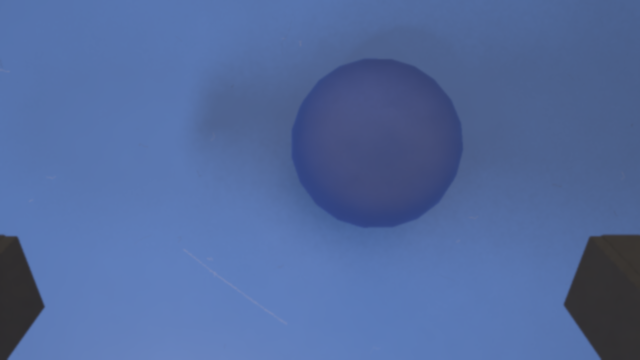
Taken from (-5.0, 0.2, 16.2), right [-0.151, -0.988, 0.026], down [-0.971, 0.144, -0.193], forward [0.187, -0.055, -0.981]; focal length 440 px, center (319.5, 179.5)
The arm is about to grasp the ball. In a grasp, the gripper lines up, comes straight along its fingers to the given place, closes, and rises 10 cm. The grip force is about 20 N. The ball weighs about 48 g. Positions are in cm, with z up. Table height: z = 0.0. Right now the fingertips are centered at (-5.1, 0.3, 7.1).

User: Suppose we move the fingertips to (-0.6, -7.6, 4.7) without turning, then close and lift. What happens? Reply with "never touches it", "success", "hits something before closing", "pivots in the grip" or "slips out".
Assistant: hits something before closing

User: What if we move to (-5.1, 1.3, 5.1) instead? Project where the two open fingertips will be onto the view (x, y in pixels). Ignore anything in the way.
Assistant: (39, 276) and (485, 275)
